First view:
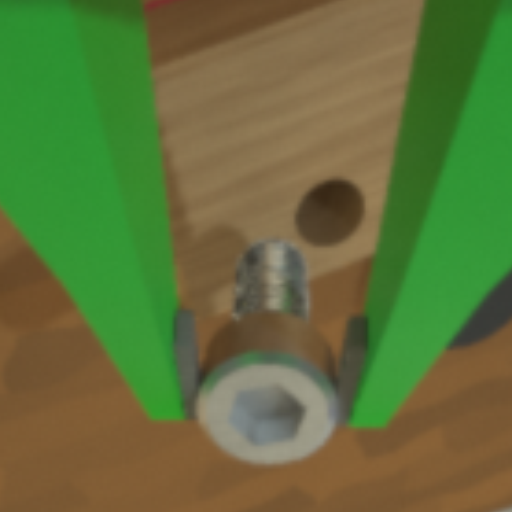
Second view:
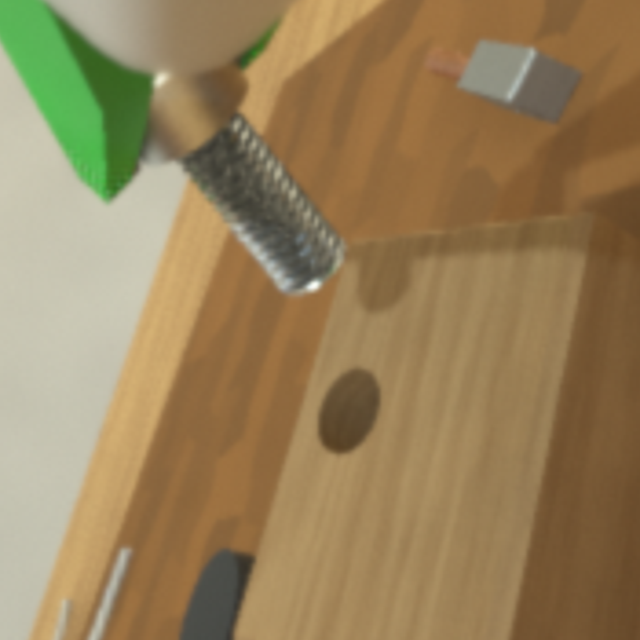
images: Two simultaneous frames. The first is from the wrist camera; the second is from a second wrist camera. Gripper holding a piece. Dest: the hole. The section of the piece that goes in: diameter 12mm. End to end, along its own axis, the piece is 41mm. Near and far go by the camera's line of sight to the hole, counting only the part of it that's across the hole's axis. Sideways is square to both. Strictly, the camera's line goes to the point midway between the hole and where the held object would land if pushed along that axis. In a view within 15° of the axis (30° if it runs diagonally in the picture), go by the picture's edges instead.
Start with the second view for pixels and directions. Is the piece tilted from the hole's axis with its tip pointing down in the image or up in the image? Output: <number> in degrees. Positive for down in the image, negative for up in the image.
19
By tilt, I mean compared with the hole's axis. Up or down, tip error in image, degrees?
Down 19°
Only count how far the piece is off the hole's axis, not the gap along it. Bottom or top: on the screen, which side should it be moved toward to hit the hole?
bottom
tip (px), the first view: (272, 268)
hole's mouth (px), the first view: (330, 213)
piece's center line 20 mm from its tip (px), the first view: (269, 332)
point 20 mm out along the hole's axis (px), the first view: (373, 266)
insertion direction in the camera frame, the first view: [-0.27, -0.59, 0.76]
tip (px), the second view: (313, 267)
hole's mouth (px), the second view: (348, 410)
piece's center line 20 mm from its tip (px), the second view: (234, 169)
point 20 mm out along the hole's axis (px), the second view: (244, 357)
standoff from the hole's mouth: 16.3 mm
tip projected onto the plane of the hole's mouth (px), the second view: (394, 312)
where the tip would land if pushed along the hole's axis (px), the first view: (243, 224)
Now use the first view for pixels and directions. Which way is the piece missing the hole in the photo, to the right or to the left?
It's missing it to the left.
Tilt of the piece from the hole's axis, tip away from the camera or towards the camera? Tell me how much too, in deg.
12° away
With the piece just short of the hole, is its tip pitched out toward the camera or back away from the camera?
Back away from the camera
